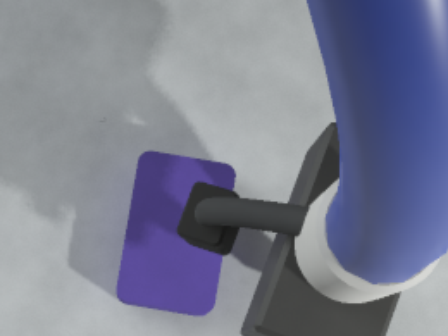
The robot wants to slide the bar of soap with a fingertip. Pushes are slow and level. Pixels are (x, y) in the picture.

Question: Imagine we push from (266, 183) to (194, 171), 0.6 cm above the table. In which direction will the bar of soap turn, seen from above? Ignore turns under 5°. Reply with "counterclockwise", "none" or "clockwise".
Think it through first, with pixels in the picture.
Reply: In the picture, it goes mostly left.
The center of mass is at (175, 234).
The push's line passes above the center of mass.
Pushing left, above the center of mass, turns it counterclockwise.
Answer: counterclockwise
